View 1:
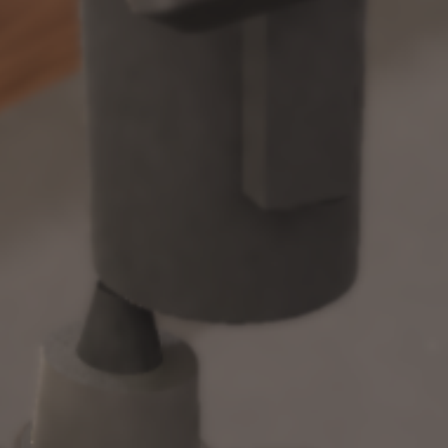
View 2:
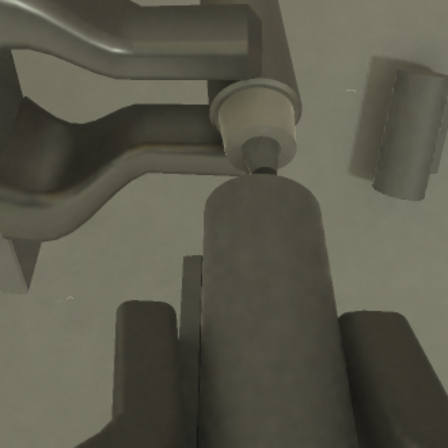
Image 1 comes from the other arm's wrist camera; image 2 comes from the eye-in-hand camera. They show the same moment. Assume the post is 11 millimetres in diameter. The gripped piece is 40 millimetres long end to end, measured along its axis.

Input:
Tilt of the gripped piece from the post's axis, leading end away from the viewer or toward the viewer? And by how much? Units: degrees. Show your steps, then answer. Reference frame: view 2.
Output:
If it were straight, the gripped piece would be seen about 51° from end-on
It's seen about 46° from end-on
Its rear end leans 51 - 46 = 5° toward the viewer, so its leading end points away from the viewer
Answer: Away, 5°
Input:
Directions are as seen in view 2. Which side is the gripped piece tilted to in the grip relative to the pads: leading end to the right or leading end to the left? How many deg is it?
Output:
Right, 5°
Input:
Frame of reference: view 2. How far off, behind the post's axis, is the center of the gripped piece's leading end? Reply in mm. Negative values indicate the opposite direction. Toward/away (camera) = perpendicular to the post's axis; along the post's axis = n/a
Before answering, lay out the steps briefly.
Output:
View 2: leading end at (261, 213), post at (264, 175)
View 1: leading end at (219, 261), post at (122, 285)
Let g be the gap along the axis, d the offset away from view 2's camera, and s the offset to the right in view 2
s ≈ -1.2 mm
In view 2 it looks 5.3 mm out along the axis: 0.74 g + 0.67 d + 0.01 s = 5.3
In view 1 it looks 5.8 mm across the axis (right is positive): 0.95 d - 0.3 s = 5.8
Solving: g = 2.0 mm, d = 5.7 mm
Answer: 5.7
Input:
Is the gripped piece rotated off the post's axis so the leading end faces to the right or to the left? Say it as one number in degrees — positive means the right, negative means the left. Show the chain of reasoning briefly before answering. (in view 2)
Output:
Leading end at (261, 213)
30 mm back along its center line: (274, 419)
If it were straight, that would be at (291, 432)
The difference has a component of 14.6 px to the left
At about 9.71 px/mm, that's 14.6 / 9.71 = 1.5 mm
Its rear end leans asin(1.5 / 30) = 3° that way, so its leading end points to the right
Answer: 3
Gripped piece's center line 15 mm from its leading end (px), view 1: (218, 34)
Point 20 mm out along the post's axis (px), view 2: (283, 303)
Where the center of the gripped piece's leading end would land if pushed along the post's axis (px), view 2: (259, 202)
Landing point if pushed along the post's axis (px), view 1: (217, 289)
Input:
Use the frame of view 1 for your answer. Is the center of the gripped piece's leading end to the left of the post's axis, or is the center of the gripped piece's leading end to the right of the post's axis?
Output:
Right
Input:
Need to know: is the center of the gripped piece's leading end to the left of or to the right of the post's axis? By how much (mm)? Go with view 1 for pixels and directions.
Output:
Right, 5.8 mm
